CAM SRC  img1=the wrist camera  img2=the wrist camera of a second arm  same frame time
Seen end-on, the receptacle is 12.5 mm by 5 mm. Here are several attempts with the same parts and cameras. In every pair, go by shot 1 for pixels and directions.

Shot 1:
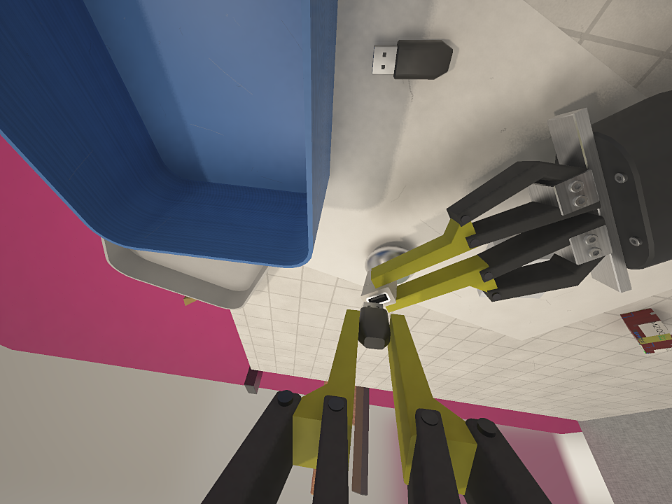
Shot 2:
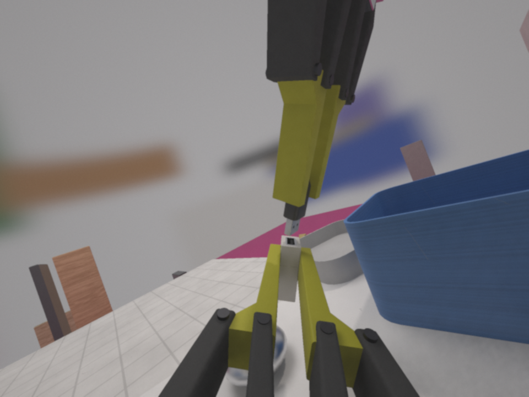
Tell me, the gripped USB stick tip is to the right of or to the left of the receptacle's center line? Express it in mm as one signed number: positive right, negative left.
-3

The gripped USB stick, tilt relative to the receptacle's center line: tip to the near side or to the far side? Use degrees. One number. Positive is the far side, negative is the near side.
8.1

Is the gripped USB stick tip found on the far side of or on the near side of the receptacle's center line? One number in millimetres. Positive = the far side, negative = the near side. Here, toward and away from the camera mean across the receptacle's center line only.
2

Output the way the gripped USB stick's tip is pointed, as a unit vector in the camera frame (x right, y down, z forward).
[0.12, -0.25, 0.96]

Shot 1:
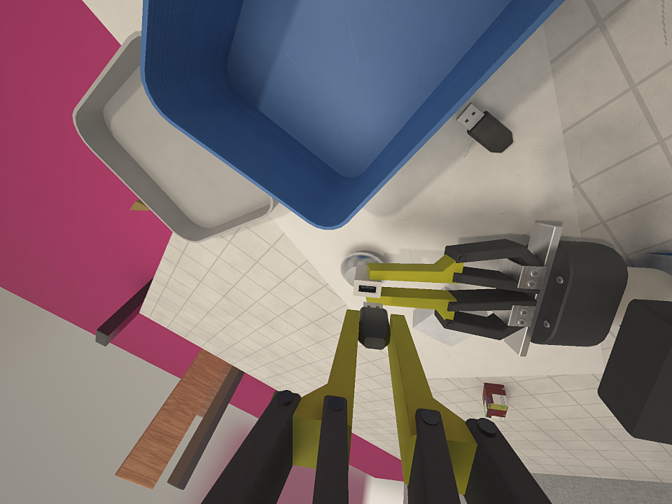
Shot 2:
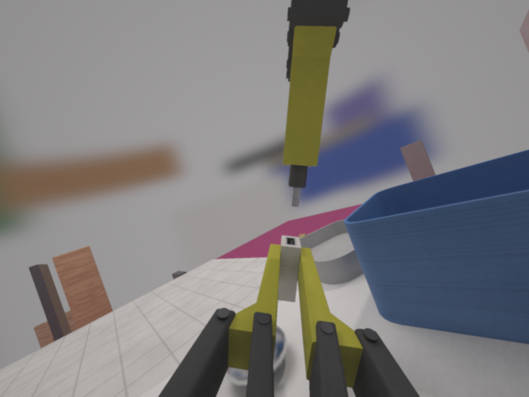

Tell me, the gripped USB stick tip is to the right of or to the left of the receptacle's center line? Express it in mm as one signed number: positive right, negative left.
3

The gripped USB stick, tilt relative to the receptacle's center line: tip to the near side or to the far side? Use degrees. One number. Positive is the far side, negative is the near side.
-0.1

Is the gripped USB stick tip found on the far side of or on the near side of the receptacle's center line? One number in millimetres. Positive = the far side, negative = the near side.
0

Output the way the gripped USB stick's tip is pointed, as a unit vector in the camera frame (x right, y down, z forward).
[0.12, -0.25, 0.96]

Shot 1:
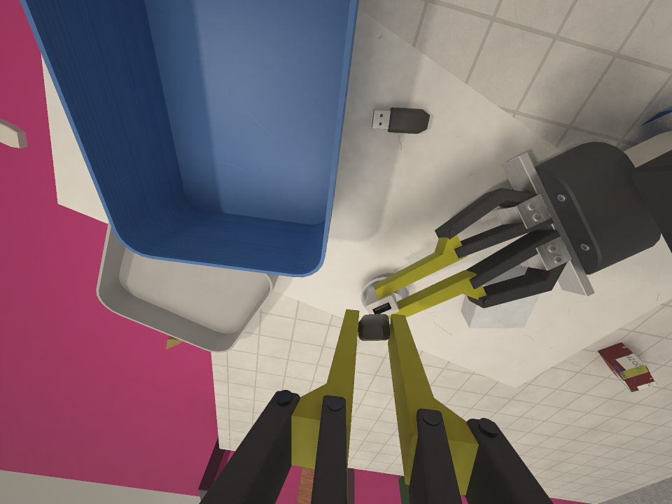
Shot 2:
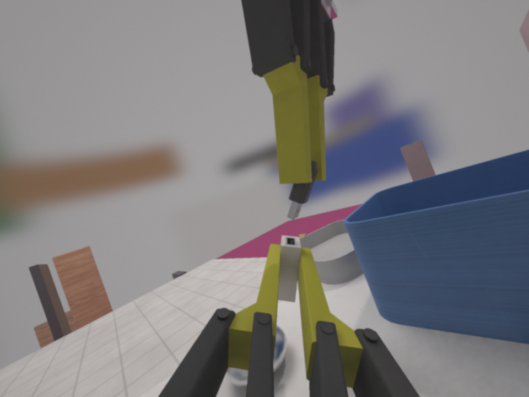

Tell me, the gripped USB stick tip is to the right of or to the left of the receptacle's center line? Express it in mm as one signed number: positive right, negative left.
-4

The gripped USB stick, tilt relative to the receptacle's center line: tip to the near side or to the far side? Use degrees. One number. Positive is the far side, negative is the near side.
12.1

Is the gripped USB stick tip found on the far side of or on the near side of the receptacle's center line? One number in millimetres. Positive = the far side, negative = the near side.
2

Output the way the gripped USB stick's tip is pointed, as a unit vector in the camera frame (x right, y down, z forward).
[0.21, 0.10, 0.97]
